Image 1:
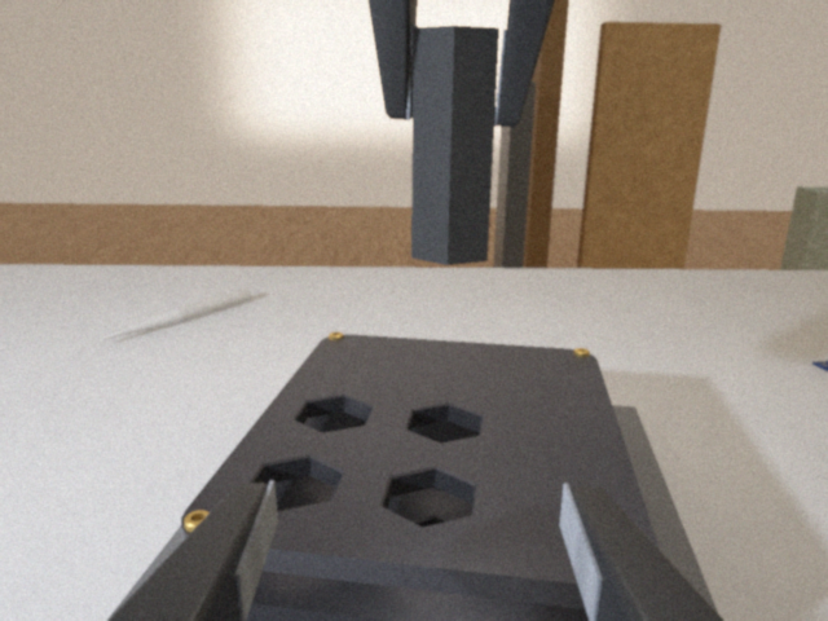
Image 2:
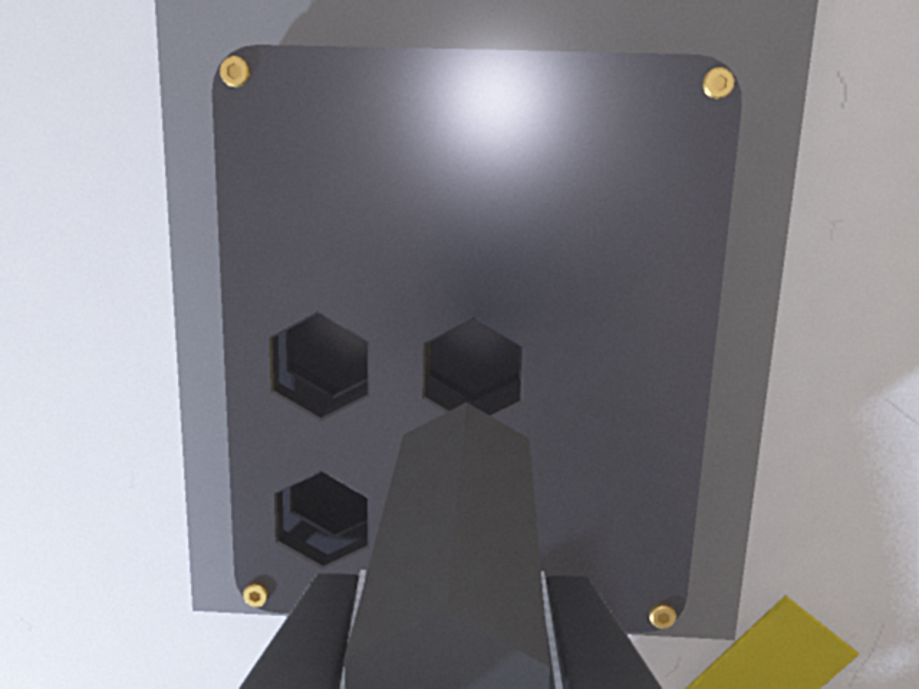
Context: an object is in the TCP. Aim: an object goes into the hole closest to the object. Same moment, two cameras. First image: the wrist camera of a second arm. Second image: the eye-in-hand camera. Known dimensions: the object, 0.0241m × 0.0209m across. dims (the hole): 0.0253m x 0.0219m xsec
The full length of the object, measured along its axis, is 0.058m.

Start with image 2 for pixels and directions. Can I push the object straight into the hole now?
Yes. It's lined up and straight, so guide it straight in.

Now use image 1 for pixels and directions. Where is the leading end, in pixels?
(450, 254)

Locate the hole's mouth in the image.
(445, 421)

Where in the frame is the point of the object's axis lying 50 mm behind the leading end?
(456, 65)

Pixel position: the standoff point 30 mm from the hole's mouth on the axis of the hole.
(448, 330)

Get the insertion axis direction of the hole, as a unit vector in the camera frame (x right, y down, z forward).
[-0.01, 0.95, 0.31]

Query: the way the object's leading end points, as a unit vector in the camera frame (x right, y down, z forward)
[-0.01, 0.94, 0.33]

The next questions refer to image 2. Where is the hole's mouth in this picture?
(473, 373)

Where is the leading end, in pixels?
(465, 469)

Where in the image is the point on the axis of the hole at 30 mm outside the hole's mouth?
(469, 421)

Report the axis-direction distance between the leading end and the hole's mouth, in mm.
53 mm

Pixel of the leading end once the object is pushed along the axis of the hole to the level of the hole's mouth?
(473, 373)

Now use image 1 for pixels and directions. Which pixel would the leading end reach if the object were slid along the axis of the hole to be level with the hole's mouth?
(445, 421)

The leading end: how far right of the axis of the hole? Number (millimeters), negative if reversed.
0

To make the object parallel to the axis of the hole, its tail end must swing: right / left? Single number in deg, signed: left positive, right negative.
0
